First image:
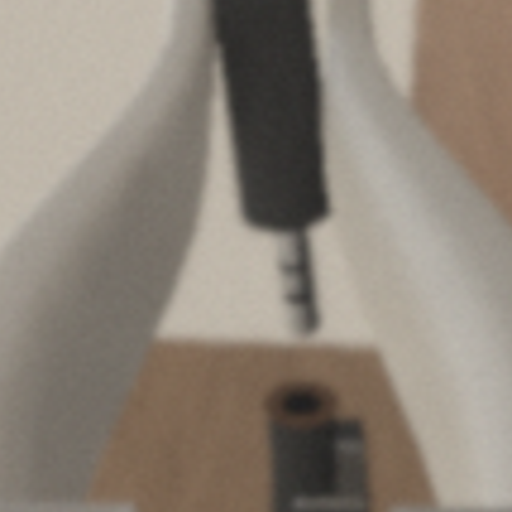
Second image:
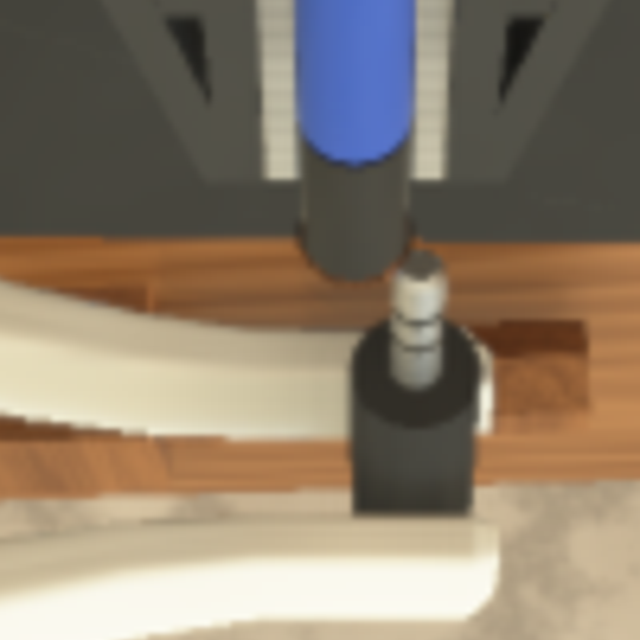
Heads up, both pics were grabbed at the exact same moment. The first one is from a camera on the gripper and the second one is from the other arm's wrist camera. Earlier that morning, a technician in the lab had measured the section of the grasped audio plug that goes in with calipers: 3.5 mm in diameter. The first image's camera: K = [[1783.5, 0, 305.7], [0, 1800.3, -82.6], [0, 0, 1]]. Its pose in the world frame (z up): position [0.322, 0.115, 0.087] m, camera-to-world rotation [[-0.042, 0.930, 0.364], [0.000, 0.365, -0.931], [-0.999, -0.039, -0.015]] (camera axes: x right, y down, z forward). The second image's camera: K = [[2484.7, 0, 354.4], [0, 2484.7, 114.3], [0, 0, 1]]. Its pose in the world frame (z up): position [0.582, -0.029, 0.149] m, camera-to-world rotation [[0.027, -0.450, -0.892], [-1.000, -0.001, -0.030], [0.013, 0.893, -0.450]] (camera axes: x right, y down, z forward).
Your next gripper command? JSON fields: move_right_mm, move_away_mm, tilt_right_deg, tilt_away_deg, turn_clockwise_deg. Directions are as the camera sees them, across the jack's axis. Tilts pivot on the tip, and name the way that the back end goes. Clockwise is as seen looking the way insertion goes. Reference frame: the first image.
{"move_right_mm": -0.4, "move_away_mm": -4.4, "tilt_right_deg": 5, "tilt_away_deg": 0, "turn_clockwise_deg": 0}
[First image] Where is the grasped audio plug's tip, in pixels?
(304, 330)
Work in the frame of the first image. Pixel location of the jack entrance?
(301, 403)
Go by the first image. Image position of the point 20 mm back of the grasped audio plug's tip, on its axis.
(281, 153)
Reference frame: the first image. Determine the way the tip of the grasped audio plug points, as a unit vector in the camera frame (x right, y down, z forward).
[0.11, 0.93, 0.34]
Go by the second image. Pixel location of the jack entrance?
(354, 234)
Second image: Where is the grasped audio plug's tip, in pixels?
(419, 266)
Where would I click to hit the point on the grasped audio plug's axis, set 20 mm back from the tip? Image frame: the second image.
(414, 409)
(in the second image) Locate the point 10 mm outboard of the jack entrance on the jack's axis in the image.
(354, 300)
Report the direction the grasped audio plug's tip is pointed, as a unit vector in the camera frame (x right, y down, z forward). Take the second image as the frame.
[0.00, -0.58, -0.81]
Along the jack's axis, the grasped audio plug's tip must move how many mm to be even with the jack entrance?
6 mm
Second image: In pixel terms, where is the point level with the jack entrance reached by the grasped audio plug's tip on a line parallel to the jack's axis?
(421, 228)
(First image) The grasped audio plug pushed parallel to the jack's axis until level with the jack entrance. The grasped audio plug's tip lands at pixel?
(305, 378)
